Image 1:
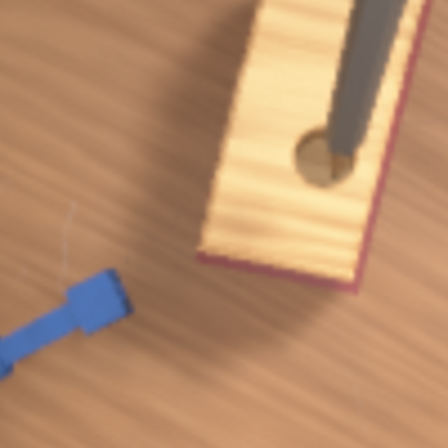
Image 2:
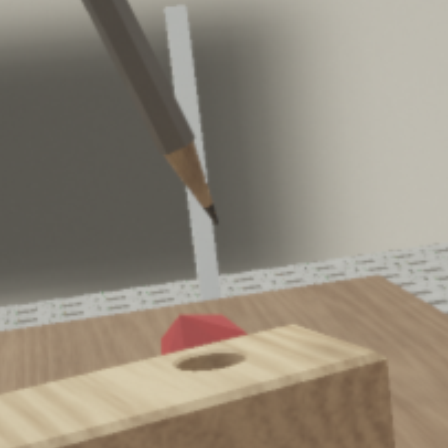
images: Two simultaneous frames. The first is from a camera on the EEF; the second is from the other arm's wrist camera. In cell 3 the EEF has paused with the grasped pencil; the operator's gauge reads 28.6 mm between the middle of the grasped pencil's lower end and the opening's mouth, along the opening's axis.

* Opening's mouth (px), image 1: [324, 156]
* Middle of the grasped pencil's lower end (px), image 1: [334, 178]
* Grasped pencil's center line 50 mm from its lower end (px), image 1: [363, 63]
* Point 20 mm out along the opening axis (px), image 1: [325, 148]
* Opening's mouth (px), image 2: [210, 359]
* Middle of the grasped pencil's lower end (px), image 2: [217, 223]
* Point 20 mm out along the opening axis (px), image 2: [199, 270]
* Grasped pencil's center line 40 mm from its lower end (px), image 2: [132, 56]
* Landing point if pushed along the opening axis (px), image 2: [232, 349]
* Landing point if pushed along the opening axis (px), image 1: [331, 186]

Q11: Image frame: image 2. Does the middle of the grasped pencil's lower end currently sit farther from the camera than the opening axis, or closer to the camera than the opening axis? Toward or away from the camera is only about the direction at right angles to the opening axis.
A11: Farther

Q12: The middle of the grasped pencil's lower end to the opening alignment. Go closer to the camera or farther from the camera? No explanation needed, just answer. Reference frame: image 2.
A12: Closer

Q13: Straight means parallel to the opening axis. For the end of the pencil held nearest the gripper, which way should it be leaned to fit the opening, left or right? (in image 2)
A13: right

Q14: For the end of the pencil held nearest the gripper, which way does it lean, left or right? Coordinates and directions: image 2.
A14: left

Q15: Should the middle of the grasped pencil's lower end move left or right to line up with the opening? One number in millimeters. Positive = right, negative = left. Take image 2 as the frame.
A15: -4.9

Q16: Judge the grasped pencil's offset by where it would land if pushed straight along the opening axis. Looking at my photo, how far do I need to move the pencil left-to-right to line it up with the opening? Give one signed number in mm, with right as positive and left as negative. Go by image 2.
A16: -4.9 mm

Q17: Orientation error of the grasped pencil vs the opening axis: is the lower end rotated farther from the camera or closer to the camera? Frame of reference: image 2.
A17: Farther

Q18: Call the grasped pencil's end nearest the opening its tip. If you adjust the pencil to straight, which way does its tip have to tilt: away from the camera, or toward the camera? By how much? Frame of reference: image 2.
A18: Toward the camera, 9.1 degrees

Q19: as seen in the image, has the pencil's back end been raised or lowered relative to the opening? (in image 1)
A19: it's been raised.

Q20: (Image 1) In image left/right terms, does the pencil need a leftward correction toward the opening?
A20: Yes
